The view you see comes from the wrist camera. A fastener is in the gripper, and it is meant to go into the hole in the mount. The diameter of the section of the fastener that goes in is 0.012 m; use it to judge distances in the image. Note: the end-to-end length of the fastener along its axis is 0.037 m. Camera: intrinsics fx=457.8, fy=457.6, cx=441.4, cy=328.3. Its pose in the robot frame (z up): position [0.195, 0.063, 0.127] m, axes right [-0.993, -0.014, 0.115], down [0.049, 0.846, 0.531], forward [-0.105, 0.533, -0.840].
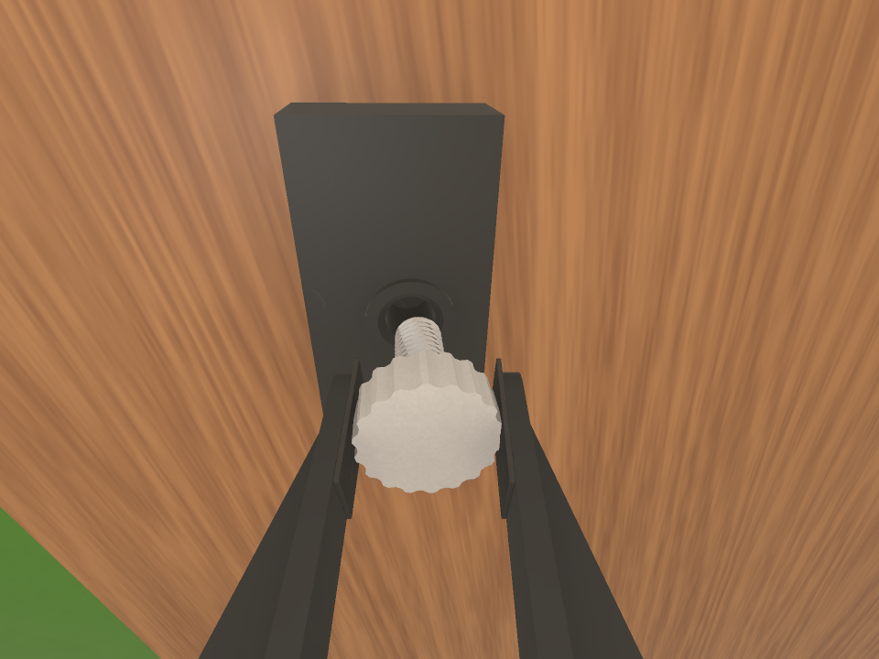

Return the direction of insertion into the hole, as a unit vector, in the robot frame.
[0.00, 0.00, -1.00]

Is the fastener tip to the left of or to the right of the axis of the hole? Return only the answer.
Right

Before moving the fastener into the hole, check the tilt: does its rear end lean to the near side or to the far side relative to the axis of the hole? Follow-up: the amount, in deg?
0 degrees

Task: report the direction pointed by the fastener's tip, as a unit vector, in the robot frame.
[-0.01, 0.00, -1.00]

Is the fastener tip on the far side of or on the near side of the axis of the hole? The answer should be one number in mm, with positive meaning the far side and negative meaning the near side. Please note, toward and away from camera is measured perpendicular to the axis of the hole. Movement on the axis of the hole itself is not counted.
1.6

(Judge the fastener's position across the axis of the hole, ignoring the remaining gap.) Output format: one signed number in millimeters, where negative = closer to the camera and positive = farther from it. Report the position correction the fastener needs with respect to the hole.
-1.6

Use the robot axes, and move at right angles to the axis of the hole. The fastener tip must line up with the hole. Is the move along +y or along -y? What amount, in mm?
-y, 1.4 mm
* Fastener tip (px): (417, 335)
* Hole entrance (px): (410, 322)
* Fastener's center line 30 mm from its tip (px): (426, 416)
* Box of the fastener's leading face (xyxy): [395, 316, 439, 353]
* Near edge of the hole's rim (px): (408, 300)
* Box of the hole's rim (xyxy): [385, 300, 435, 343]
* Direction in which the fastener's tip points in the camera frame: [-0.10, -0.53, 0.84]
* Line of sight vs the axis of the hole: 32 degrees
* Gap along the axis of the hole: 4.1 mm
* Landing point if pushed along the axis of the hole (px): (416, 327)
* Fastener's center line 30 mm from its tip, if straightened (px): (428, 416)
